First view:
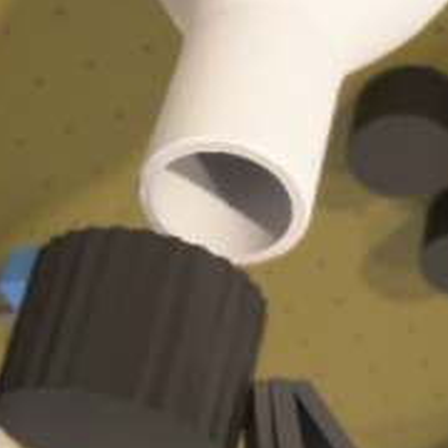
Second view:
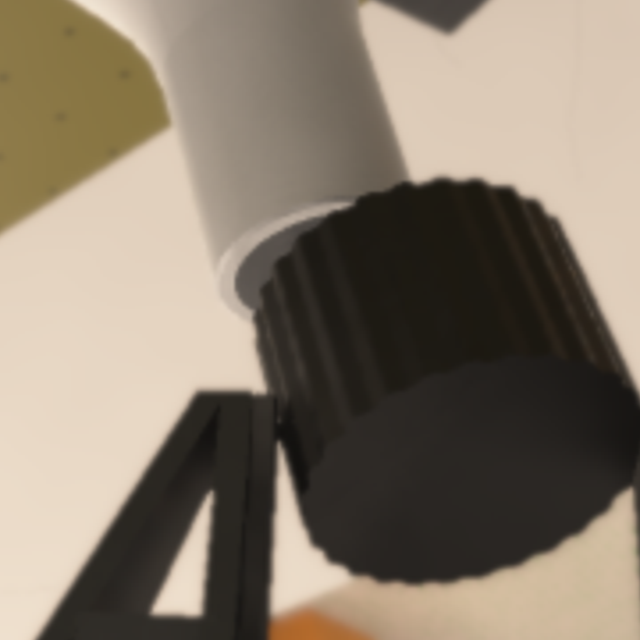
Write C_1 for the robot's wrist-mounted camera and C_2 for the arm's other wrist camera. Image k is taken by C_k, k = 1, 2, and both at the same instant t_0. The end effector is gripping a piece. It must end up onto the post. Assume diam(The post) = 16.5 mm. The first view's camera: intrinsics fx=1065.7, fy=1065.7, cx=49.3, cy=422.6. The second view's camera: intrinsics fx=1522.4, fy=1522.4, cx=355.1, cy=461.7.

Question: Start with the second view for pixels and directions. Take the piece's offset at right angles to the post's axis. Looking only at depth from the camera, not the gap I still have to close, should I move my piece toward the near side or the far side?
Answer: Toward the far side.
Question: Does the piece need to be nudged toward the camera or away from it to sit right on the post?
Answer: Away from it
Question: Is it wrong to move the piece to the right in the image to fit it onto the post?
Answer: Yes
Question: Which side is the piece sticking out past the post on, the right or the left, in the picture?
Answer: right
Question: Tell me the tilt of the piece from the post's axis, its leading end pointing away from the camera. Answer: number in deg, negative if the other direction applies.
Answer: 12
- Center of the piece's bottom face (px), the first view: (148, 292)
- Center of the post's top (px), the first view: (220, 206)
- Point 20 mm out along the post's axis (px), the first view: (173, 373)
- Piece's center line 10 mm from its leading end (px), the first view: (123, 386)
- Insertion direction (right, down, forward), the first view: [0.28, -0.81, 0.51]
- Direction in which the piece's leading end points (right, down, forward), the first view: [0.26, -0.91, 0.33]
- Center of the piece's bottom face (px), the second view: (414, 305)
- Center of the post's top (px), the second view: (323, 268)
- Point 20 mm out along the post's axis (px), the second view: (393, 507)
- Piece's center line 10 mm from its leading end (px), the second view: (453, 412)
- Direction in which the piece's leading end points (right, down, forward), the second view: [-0.23, -0.76, 0.60]
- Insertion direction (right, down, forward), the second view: [-0.25, -0.87, 0.43]
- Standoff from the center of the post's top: 7.8 mm
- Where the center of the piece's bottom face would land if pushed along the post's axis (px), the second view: (386, 214)
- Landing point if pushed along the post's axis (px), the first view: (167, 233)
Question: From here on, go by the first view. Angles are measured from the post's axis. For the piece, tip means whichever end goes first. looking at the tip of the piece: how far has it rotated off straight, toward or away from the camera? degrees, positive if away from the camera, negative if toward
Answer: -12°
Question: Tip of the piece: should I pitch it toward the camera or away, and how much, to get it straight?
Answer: Away, 12°
